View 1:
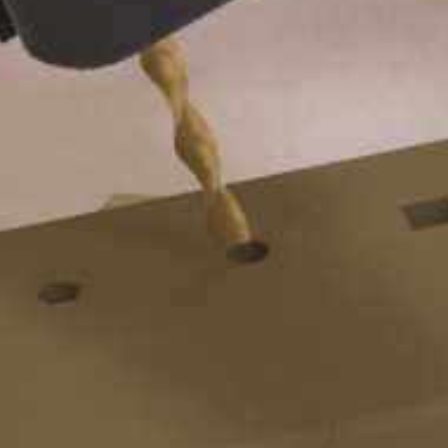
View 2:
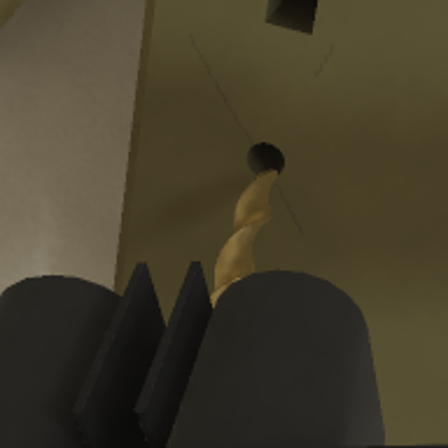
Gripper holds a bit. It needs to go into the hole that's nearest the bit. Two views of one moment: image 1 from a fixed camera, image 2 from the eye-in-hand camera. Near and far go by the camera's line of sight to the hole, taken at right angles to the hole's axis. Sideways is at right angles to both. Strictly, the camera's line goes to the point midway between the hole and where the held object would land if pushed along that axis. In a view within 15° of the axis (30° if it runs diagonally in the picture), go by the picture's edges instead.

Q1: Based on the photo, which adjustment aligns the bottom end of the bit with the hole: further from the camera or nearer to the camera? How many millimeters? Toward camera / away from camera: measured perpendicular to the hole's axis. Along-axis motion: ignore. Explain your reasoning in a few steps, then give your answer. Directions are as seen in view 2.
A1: View 2: leading end at (264,179), hole at (265,160)
View 1: leading end at (232,239), hole at (248,252)
Let g be the gap along the axis, d the offset away from view 2's camera, and s the offset to the right in view 2
s ≈ 0.8 mm
In view 2 it looks 1.7 mm out along the axis: 0.42 g + 0.91 d - 0.01 s = 1.7
In view 1 it looks 1.3 mm out along the axis: 0.86 g + 0.08 d - 0.5 s = 1.3
Solving: g = 1.9 mm, d = 1.0 mm
Answer: 1.0 mm nearer
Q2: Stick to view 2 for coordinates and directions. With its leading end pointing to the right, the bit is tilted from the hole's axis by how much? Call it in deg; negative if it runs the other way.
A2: -6
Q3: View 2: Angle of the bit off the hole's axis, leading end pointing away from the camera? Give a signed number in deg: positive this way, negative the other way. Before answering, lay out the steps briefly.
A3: If it were straight, the bit would be seen about 26° from end-on
It's seen about 36° from end-on
Its tail end leans 36 - 26 = 10° further from the camera, so its leading end points nearer to the camera
Answer: -10
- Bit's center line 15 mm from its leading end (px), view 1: (177,99)
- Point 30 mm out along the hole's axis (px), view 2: (186,296)
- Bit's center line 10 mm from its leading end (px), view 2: (245,237)
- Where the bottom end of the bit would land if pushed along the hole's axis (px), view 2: (268,172)
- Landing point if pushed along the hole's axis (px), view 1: (234,258)
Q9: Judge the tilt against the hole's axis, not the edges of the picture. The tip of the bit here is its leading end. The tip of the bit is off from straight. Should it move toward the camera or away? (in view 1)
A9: toward
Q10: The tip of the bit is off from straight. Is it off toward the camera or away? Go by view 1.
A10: away
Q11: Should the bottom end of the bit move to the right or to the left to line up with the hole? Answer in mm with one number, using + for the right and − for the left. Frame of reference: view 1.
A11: 1.2
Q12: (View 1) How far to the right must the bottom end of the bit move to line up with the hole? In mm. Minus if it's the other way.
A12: 1.2
